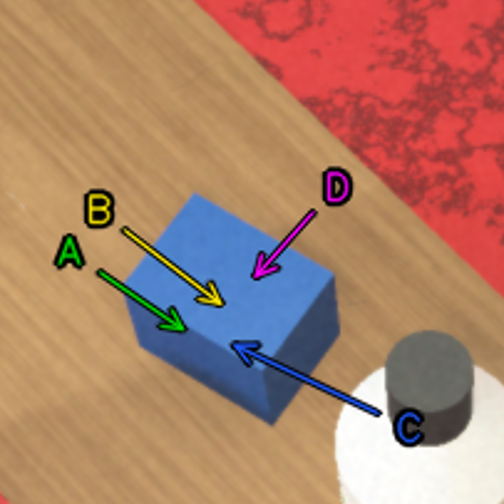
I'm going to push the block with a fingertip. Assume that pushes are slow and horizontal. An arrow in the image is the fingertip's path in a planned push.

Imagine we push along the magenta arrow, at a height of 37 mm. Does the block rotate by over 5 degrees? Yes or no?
No
